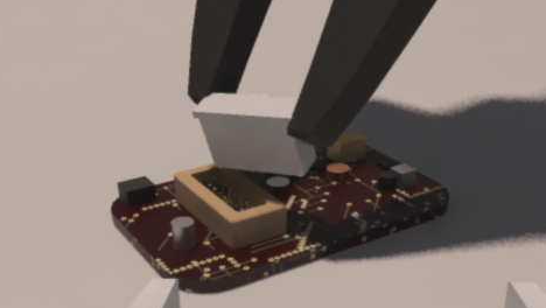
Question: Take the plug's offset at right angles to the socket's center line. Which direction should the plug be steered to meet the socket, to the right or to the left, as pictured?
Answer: It should be steered to the left.
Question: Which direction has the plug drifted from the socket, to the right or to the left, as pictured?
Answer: It has drifted to the right.
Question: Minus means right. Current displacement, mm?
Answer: -10.2 mm
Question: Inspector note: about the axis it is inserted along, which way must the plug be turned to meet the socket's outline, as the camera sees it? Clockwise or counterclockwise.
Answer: clockwise
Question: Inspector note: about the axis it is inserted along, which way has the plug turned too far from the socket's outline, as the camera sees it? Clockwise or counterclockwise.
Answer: counterclockwise
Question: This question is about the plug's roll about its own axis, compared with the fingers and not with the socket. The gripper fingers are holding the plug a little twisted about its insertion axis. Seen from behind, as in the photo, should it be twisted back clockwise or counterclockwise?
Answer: Clockwise
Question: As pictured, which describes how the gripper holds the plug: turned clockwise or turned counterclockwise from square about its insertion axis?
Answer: It's held turned counterclockwise from square.
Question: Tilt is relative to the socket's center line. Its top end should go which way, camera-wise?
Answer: Away from the camera.
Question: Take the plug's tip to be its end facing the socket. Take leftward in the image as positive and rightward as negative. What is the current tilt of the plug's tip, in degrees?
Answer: -12°
